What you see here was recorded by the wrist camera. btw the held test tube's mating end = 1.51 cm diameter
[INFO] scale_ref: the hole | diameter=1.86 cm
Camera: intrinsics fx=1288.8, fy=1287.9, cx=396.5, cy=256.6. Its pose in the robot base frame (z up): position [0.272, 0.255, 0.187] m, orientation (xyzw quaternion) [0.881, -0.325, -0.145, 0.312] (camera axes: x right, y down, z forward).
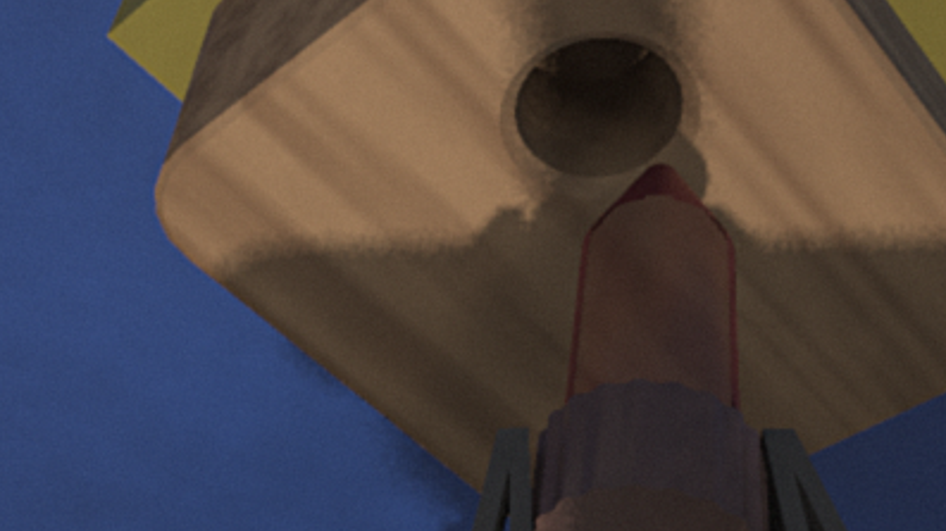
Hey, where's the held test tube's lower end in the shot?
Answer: [660, 177]

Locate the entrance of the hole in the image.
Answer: [599, 119]

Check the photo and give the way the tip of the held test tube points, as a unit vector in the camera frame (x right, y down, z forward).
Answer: [0.18, -0.64, 0.75]

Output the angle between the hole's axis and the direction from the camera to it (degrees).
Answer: 34 degrees

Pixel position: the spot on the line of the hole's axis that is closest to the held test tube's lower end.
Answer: [603, 152]

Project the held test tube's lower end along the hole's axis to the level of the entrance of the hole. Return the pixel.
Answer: [654, 143]

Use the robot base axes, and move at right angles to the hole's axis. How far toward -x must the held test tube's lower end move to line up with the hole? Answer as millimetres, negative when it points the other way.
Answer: 3

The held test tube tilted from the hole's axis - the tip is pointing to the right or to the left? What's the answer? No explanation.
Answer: Right

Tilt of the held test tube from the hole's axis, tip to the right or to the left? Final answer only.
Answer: Right

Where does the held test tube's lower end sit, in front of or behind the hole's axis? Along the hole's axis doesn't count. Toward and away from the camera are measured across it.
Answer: Behind

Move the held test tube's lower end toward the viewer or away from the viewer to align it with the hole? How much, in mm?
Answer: Toward, 4 mm

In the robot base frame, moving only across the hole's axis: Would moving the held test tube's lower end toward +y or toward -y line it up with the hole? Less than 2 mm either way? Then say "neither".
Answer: +y

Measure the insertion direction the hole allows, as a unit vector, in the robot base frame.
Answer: [0.00, 0.00, -1.00]

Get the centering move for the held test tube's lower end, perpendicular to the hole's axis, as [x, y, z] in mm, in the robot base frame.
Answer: [-2.8, 6.5, 0.0]

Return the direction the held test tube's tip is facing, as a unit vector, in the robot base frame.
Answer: [0.10, -0.08, -0.99]

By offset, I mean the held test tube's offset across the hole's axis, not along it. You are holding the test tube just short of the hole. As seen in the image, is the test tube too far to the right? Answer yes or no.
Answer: Yes

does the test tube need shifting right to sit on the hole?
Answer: no
